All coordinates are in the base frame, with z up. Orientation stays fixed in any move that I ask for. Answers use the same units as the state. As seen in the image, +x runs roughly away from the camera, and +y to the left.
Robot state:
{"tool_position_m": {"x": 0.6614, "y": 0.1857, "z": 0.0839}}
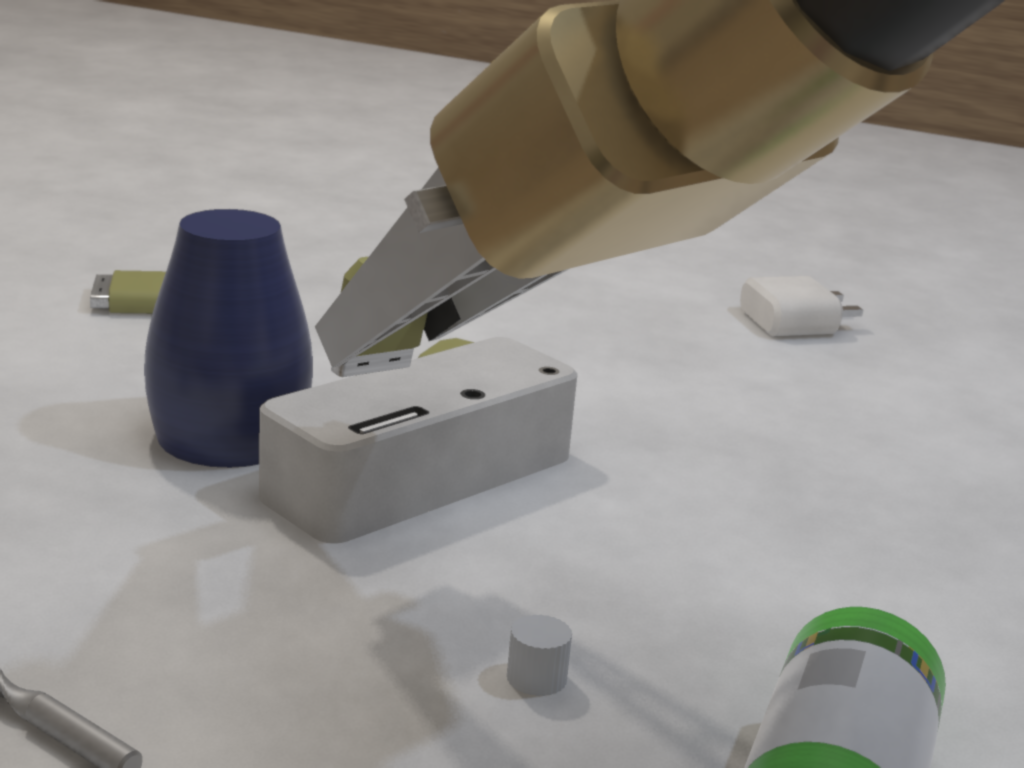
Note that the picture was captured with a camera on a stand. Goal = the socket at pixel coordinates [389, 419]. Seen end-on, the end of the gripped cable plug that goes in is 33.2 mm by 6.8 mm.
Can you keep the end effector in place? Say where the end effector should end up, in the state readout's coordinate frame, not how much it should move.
{"x": 0.6614, "y": 0.1857, "z": 0.0839}
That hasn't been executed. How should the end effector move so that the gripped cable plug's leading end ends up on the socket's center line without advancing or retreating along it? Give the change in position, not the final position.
{"x": 0.0216, "y": -0.0088, "z": 0.0000}
